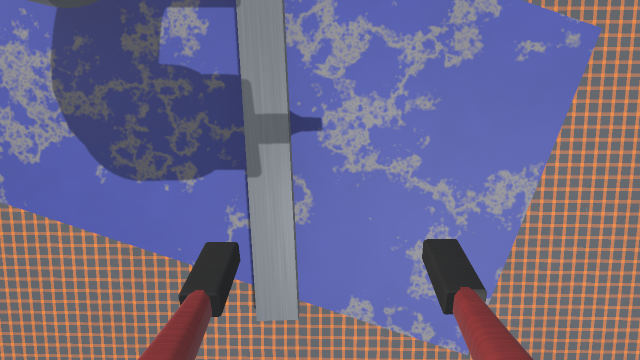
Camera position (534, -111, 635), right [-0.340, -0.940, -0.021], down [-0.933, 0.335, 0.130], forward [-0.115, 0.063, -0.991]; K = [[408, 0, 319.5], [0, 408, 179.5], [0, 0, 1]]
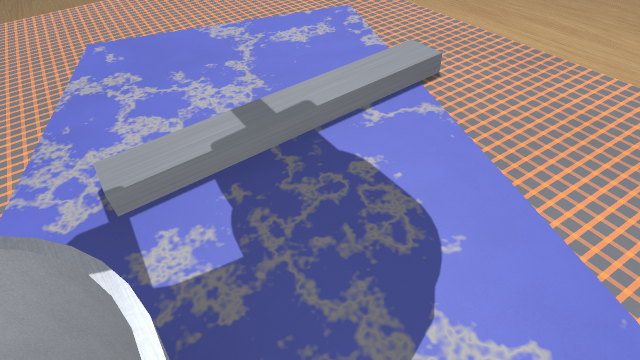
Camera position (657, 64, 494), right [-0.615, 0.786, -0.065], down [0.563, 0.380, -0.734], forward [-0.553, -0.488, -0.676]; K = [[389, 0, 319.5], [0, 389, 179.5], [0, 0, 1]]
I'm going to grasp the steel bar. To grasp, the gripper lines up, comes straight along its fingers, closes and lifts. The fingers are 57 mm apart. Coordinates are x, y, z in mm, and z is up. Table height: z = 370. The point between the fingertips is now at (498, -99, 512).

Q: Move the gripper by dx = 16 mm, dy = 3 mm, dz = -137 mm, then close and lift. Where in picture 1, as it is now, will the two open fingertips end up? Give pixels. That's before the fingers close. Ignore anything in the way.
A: (272, 165) and (361, 163)

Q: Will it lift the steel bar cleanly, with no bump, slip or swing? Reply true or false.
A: false
